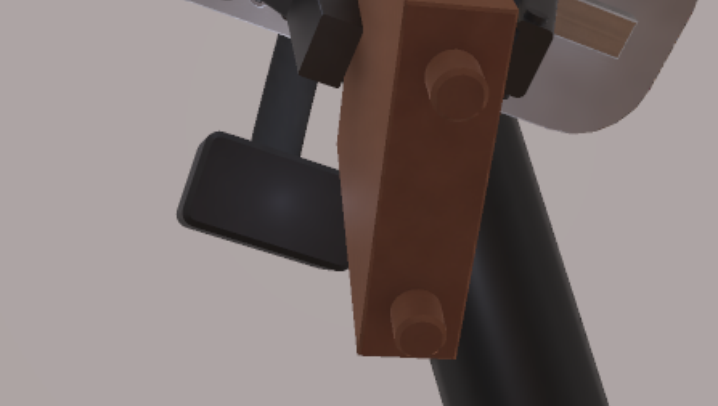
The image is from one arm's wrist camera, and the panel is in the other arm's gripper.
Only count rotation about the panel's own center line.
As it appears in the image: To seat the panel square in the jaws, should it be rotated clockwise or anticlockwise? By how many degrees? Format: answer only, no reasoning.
Clockwise, 16 degrees
